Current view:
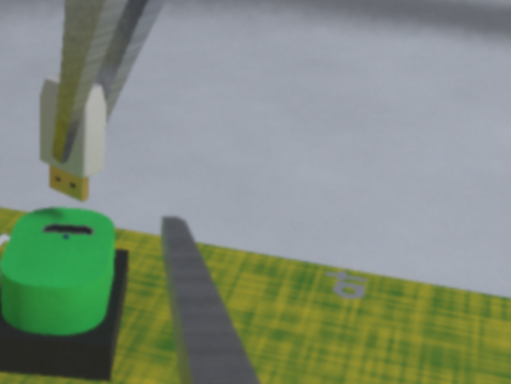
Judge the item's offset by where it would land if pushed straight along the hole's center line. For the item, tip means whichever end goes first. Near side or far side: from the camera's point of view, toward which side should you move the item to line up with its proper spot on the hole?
Near side
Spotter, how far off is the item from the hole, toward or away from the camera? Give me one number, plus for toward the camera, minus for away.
-6.9 mm
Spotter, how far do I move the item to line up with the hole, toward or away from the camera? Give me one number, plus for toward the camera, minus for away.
+6.9 mm
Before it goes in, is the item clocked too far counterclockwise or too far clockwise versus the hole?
clockwise
